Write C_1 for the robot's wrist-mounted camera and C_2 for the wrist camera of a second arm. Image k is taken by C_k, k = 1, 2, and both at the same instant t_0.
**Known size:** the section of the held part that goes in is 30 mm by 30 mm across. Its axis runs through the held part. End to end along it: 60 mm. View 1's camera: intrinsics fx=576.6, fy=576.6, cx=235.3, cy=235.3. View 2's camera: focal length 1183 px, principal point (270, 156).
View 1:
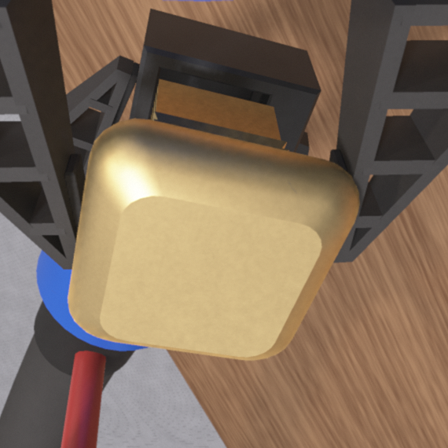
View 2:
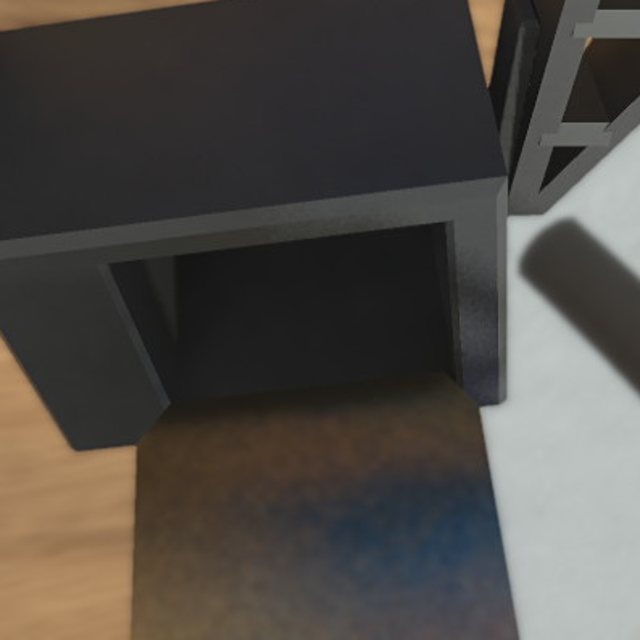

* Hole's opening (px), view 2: (297, 336)
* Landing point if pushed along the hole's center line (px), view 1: (202, 115)
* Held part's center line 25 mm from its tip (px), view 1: (204, 185)
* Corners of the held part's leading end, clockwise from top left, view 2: (171, 402), (443, 371), (452, 486), (221, 511)
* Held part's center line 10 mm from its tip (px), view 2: (329, 546)
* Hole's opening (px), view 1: (202, 131)
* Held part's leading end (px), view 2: (322, 447)

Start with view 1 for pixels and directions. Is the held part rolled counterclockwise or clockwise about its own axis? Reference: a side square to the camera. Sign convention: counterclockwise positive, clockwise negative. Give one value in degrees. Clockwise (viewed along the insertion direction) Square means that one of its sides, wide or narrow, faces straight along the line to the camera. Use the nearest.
-15
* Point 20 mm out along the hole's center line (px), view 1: (203, 169)

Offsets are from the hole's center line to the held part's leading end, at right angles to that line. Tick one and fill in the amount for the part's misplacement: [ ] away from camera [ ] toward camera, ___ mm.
Toward camera, 5.1 mm

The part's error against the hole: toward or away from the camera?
Toward
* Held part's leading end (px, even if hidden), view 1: (203, 133)
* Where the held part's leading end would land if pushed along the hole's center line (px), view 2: (315, 359)
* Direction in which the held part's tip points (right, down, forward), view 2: [-0.04, -0.77, 0.64]
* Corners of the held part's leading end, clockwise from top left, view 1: (168, 81), (259, 104), (233, 178), (149, 161)

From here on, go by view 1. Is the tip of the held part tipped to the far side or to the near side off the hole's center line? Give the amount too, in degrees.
0 degrees

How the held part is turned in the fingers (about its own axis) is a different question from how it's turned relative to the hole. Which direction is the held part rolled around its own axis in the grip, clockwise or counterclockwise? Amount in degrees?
Clockwise, 16 degrees
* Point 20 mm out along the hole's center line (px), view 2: (309, 527)

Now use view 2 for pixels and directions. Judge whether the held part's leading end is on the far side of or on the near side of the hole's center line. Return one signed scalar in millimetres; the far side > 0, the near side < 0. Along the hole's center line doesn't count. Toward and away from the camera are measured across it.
4.8

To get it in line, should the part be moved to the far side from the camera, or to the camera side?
To the camera side, 4.8 mm.
